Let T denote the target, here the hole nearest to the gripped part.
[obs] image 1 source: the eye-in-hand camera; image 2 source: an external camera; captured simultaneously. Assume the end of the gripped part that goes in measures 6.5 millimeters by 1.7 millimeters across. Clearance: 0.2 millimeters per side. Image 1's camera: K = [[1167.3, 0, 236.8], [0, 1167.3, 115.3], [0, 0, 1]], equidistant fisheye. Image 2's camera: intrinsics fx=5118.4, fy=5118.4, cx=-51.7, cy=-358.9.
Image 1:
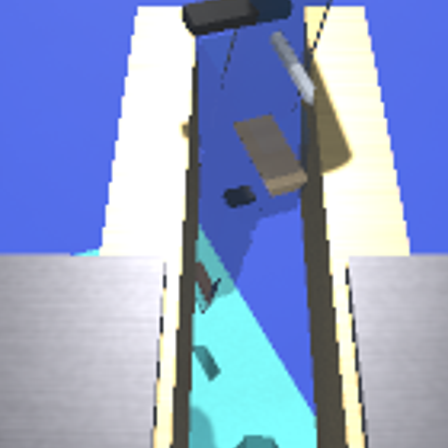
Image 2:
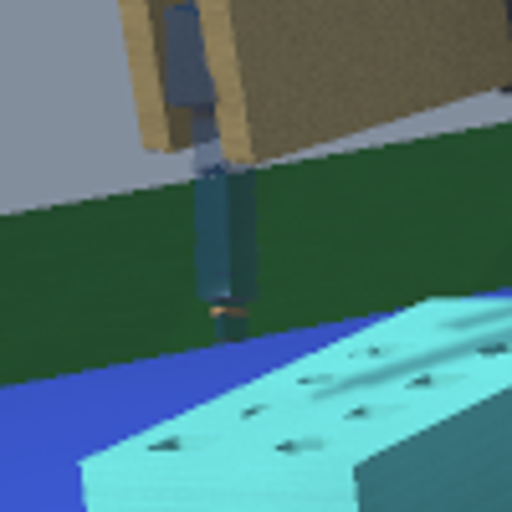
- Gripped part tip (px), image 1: (198, 294)
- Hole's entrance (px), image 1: (206, 361)
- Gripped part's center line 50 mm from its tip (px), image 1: (277, 30)
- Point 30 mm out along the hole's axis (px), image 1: (209, 191)
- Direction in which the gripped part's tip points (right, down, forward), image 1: [-0.18, 0.63, 0.75]
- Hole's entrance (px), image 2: (253, 410)
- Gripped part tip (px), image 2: (229, 342)
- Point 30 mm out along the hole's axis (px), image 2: (223, 173)
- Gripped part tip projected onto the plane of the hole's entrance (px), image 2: (239, 417)
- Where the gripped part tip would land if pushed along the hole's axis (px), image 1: (198, 343)

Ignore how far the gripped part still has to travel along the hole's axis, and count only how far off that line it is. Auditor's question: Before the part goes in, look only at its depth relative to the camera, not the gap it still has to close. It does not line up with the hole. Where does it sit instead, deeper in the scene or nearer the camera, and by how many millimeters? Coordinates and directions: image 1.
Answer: Deeper in the scene, 3.2 mm

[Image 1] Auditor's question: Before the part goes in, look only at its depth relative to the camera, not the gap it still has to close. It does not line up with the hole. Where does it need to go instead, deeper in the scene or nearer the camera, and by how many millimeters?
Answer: Nearer the camera, 3.2 mm

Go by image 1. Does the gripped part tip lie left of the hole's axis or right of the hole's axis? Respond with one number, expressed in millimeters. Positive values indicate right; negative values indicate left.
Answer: -1.2

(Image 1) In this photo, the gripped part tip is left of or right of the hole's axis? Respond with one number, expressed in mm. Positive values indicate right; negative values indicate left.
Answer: -1.2

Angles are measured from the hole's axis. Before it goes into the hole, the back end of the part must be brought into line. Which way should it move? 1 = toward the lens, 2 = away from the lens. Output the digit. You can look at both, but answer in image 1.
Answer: 2

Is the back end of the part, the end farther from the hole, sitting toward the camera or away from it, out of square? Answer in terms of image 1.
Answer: Toward the camera

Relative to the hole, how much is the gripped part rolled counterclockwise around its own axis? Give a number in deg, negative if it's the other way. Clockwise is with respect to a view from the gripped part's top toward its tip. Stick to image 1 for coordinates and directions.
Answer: 2.7

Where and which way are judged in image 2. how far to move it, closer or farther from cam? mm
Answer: farther, 2.8 mm

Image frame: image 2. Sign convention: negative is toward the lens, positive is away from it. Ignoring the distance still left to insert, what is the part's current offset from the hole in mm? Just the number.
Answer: -2.8
